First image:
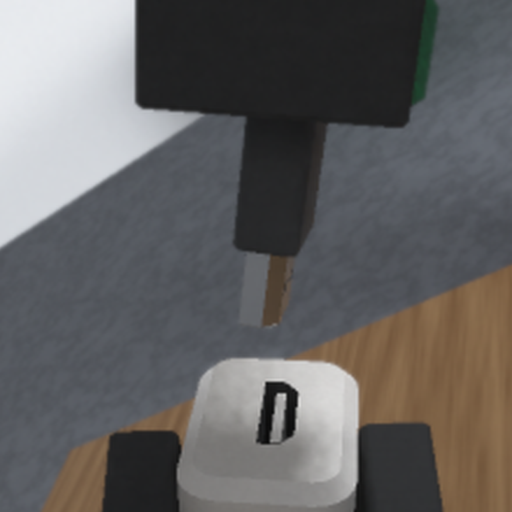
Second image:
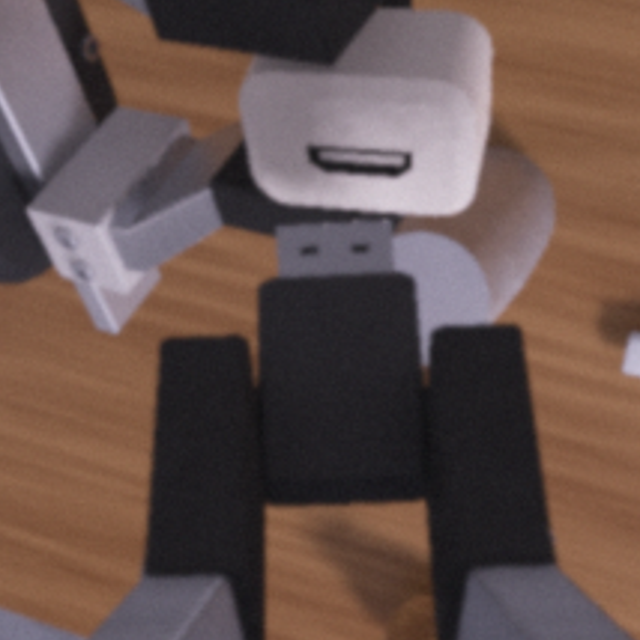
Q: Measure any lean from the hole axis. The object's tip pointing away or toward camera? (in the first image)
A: toward
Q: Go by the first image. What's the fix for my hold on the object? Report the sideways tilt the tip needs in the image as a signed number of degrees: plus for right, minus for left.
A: 6.5°
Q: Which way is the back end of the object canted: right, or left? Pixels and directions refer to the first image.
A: It's canted right.
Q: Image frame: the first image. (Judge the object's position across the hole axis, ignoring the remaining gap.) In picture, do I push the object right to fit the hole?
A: Yes
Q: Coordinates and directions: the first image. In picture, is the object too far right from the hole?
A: No
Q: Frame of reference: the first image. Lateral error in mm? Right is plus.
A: -1.8 mm
